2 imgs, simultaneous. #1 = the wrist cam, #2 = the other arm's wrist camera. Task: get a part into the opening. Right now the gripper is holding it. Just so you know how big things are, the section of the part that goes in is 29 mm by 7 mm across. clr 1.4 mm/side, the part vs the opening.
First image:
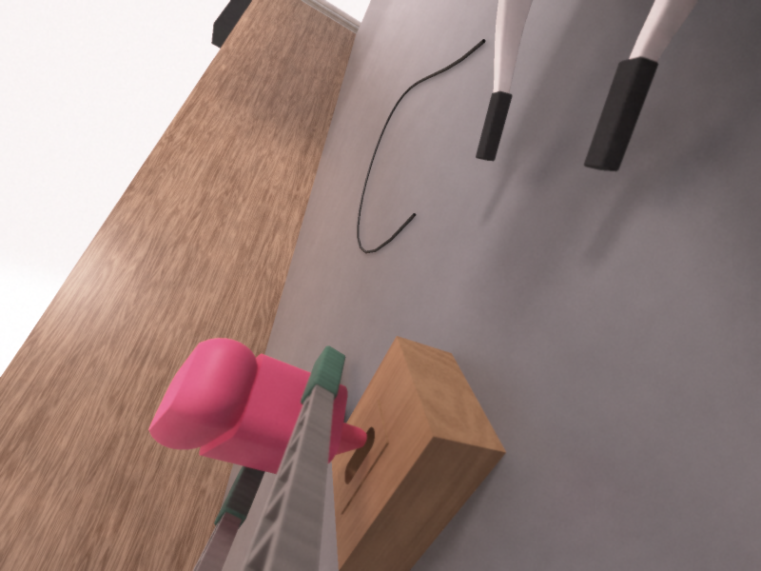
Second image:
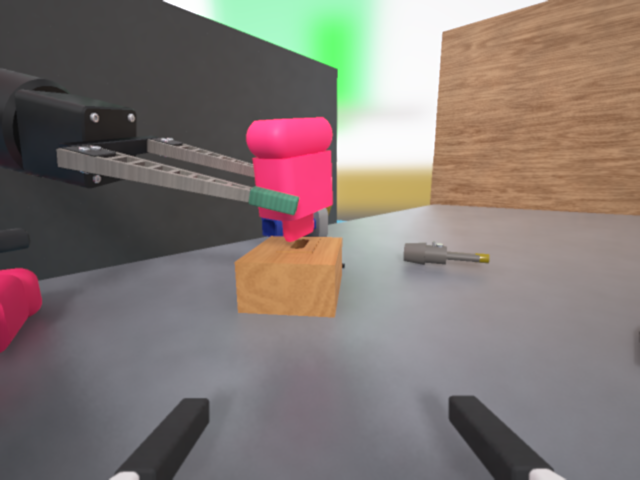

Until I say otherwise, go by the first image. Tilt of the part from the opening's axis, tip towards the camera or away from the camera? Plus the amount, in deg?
away, 8°

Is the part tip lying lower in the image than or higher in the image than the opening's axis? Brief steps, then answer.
Tip at (349, 443), opening at (359, 455)
Gap along the axis ≈ 6.8 mm
Pushed straight in, it lands at (363, 446)
Its miss has a component of 10.3 px up in the image
Scale that way ≈ 2.49 px/mm
Offset = 10.3 / 2.49 = 4.1 mm
Answer: higher

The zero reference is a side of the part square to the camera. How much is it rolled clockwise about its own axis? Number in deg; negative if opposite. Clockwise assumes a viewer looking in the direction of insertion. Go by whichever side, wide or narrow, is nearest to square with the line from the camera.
-17

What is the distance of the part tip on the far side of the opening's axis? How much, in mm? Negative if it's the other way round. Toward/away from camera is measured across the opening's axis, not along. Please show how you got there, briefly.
The first image: tip at (349, 443), opening at (359, 455)
The second image: tip at (299, 235), opening at (300, 243)
Let g be the gap along the axis, d the offset away from the first image's camera, and s the offset downward in the first image
s ≈ -4.2 mm
In the first image it looks 4.8 mm out along the axis: 0.92 g + 0.4 d = 4.8
In the second image it looks -0.3 mm across the axis (right is positive): 0.8 d - 0.6 s = -0.3
Solving: g = 6.8 mm, d = -3.5 mm
Answer: -3.5

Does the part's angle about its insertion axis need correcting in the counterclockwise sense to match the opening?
Yes.

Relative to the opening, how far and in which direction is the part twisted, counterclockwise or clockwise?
It's twisted 28° clockwise.

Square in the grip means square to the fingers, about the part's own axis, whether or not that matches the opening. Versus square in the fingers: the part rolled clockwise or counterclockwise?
clockwise
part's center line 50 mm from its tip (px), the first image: (239, 409)
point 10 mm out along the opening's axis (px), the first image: (338, 452)
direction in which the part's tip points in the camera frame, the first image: [0.80, 0.44, 0.41]
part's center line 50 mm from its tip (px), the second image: (293, 160)
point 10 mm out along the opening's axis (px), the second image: (300, 229)
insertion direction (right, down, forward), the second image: [0.01, 0.98, 0.22]
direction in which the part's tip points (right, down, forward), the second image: [0.05, 0.93, 0.36]
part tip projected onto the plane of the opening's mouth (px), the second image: (299, 245)
